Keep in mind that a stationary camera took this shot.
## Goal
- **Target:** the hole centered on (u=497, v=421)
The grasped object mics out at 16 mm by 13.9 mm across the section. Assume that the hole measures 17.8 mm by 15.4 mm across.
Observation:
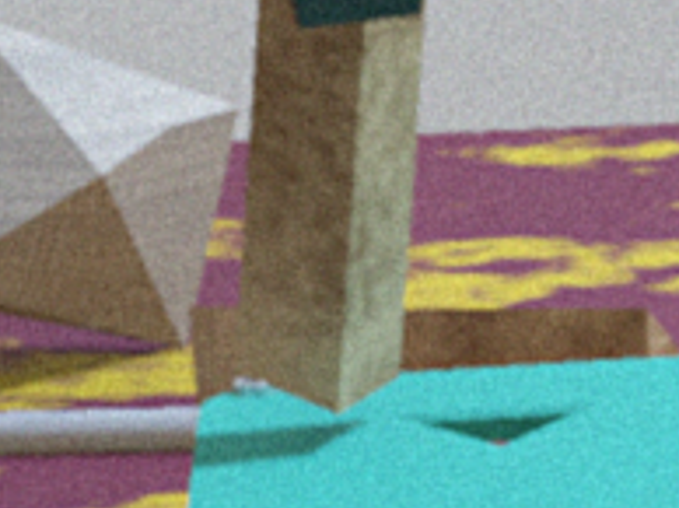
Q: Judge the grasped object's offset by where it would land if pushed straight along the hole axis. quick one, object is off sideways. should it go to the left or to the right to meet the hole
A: to the right
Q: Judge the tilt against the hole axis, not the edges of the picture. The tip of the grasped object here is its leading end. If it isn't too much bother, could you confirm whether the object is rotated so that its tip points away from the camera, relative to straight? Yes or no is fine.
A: Yes
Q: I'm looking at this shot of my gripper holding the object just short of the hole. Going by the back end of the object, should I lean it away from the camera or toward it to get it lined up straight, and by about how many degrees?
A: Away from the camera, 4°
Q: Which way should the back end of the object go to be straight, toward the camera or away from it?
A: Away from the camera, by 4°.
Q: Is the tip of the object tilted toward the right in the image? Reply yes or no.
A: no
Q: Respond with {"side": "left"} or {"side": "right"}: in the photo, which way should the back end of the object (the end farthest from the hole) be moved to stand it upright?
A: {"side": "left"}
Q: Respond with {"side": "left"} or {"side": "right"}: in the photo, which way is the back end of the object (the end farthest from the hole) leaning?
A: {"side": "right"}
